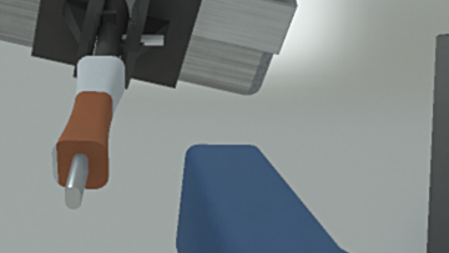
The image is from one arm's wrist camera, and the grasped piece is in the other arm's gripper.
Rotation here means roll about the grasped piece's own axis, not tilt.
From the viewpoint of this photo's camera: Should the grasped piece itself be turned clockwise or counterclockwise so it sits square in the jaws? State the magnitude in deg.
12.5° clockwise
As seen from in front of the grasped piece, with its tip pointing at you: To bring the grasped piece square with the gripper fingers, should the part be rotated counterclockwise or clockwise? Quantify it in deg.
12.5° clockwise
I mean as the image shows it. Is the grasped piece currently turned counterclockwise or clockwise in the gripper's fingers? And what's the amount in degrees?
12.5° counterclockwise
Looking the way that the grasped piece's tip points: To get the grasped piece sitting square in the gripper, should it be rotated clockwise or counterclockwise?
counterclockwise
